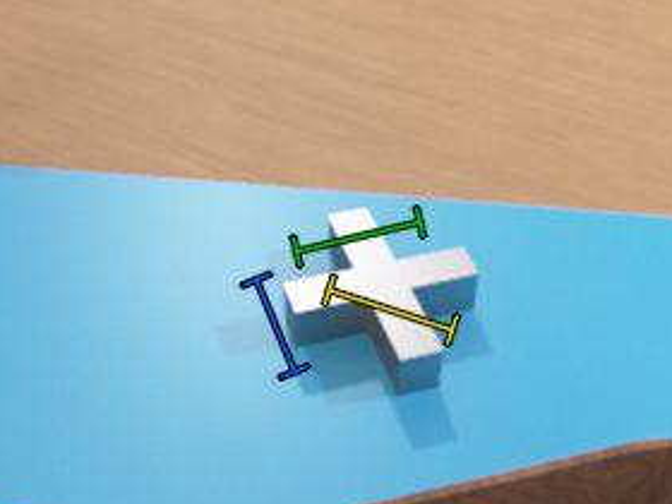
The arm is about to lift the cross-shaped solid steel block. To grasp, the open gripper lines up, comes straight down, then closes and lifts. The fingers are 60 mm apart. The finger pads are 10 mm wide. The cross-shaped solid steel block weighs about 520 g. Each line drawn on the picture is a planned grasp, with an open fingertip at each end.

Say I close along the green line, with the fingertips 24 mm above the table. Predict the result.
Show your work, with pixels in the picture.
Open fingertips: (296, 251) and (419, 222)
Way in: clear.
Between the pads: nothing. They close 2 mm short of it.
Answer: The fingers miss it, and close on air.
